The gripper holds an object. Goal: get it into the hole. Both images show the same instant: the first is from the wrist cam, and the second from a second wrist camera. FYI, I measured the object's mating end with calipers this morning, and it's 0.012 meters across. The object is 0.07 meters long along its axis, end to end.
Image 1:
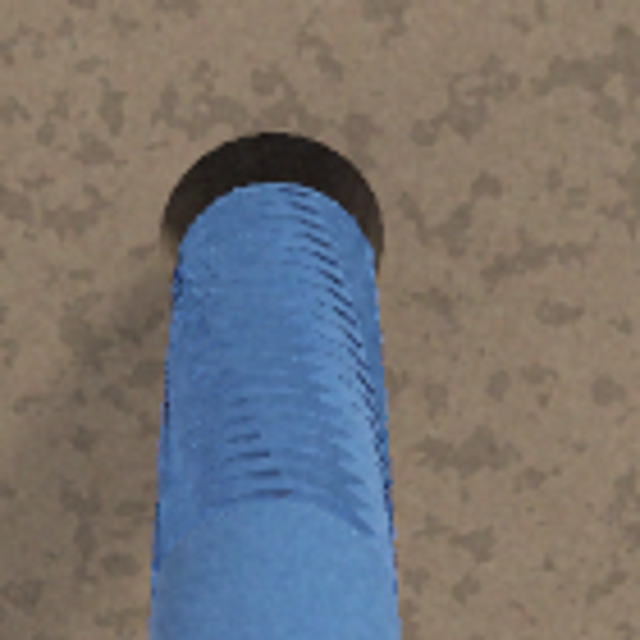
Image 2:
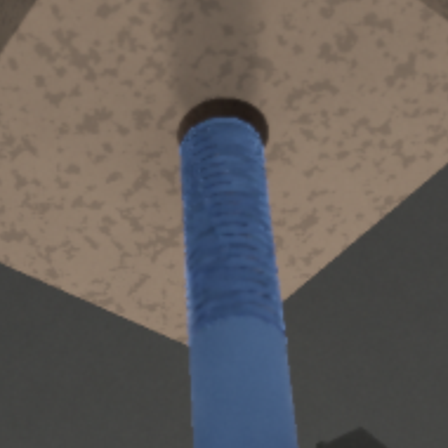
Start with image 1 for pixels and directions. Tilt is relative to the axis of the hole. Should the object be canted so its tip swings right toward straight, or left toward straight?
Left
